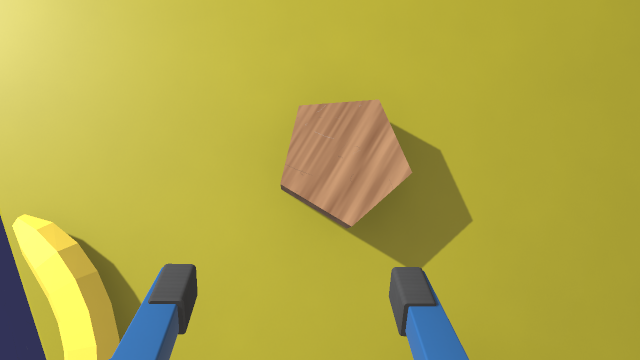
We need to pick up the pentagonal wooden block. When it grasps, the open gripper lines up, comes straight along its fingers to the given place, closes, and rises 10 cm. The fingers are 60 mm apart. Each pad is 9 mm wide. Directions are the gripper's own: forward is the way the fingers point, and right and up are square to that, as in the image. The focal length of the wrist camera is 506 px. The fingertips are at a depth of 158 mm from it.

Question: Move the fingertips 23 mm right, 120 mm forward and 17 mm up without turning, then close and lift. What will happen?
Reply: It's held firmly, and lifts cleanly.
